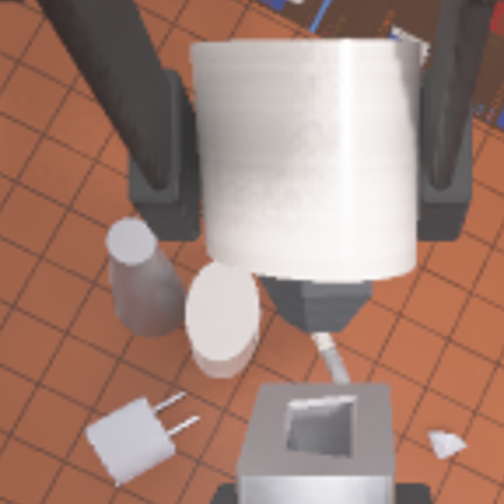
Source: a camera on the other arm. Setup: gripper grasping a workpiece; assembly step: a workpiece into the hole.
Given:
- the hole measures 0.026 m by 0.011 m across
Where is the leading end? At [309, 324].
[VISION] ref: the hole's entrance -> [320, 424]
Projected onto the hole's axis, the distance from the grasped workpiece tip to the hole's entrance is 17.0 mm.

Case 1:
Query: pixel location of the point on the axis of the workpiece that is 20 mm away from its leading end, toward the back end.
[306, 202]
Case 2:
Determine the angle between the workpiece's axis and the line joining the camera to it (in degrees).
75°
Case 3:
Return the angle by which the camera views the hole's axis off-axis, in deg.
67°
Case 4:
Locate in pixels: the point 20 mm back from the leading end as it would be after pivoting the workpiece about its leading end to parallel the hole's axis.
[305, 203]
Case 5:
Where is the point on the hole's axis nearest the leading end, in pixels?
[318, 330]
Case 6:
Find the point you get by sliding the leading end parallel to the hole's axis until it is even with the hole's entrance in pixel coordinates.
[312, 416]
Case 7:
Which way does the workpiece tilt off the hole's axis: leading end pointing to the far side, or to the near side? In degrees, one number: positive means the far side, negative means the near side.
-2
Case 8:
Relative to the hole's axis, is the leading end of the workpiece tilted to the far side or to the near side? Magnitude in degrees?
Near side, 2°
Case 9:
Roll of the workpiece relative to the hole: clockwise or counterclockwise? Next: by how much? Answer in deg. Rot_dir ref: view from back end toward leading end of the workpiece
Counterclockwise, 28°
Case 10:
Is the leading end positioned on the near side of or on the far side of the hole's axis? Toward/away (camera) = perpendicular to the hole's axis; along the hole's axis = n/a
Far side
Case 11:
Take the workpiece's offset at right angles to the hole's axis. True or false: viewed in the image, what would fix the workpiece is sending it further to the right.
True
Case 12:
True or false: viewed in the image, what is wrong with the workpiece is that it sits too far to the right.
False
